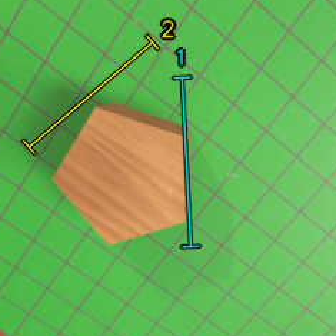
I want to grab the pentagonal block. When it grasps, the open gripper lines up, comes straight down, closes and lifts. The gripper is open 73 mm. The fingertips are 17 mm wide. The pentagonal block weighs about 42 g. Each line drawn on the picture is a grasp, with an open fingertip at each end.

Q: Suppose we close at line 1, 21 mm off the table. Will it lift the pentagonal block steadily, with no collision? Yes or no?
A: Yes
